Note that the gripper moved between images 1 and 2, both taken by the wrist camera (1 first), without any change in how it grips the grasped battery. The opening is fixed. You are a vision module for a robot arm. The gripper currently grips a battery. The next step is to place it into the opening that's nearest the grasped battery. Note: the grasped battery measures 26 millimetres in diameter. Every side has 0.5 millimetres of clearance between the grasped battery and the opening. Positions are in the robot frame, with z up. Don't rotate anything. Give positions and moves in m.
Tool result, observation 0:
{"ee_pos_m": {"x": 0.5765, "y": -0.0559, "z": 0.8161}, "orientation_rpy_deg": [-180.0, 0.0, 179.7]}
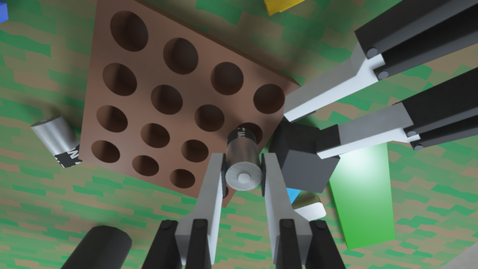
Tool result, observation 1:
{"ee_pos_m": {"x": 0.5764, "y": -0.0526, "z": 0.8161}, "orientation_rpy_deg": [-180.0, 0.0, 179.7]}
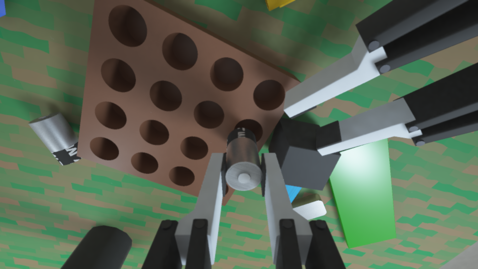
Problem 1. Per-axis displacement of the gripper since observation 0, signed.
{"x": -0.0001, "y": 0.0033, "z": 0.0000}

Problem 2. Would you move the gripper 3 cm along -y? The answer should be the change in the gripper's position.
{"x": 0.0000, "y": -0.0300, "z": 0.0000}
